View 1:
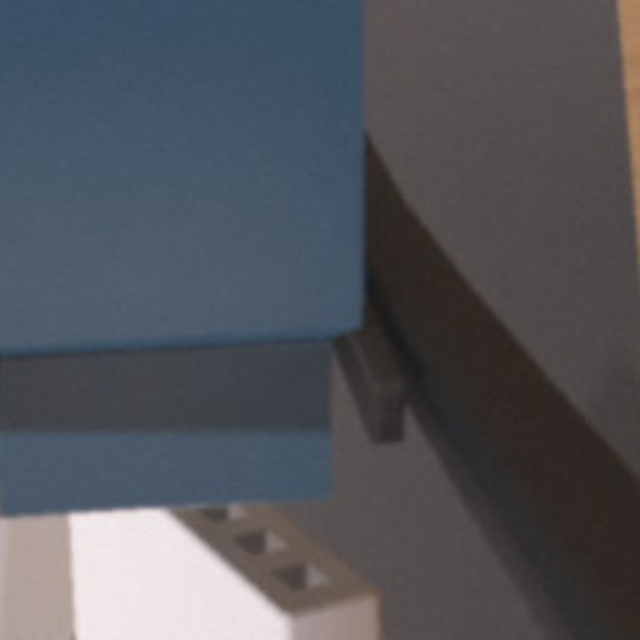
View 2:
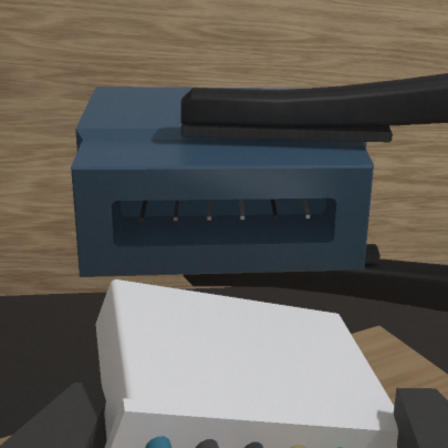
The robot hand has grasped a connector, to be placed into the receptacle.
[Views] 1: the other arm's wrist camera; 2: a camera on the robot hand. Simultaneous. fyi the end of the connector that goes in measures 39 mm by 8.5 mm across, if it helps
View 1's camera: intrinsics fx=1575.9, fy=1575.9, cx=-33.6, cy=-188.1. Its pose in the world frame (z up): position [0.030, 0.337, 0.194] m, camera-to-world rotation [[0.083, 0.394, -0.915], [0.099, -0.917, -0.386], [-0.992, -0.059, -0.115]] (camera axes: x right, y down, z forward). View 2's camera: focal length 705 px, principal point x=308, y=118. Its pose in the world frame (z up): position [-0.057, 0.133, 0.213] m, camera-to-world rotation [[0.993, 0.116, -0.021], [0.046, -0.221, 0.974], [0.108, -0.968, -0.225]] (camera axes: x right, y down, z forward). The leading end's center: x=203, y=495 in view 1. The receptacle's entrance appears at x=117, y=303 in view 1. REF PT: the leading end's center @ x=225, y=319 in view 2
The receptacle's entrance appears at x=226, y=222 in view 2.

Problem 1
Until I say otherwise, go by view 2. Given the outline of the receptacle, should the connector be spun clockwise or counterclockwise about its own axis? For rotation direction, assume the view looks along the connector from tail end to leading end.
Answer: counterclockwise
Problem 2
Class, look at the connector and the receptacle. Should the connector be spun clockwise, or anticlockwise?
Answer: anticlockwise
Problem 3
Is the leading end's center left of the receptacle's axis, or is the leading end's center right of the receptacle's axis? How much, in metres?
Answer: 0.0006 m left
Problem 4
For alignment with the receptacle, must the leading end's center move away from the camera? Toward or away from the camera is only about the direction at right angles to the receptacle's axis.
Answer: no
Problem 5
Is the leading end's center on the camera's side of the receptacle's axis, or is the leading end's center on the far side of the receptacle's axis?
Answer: far side
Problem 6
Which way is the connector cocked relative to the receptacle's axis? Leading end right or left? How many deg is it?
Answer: 12° left
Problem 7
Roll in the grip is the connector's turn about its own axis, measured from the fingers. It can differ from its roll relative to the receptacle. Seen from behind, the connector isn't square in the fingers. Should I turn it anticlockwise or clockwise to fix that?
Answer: anticlockwise
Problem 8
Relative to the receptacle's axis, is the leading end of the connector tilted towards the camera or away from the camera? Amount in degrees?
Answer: 0°
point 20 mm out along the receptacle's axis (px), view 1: x=123, y=516
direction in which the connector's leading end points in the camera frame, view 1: [-0.05, -1.00, -0.02]
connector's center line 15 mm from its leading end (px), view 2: x=248, y=384
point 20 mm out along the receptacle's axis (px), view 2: x=228, y=287
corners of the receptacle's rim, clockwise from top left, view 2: x=111, y=200, x=337, y=198, x=333, y=242, x=113, y=247
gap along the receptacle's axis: 0.0187 m
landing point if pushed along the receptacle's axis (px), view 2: x=223, y=255
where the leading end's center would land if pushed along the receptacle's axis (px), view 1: x=199, y=296
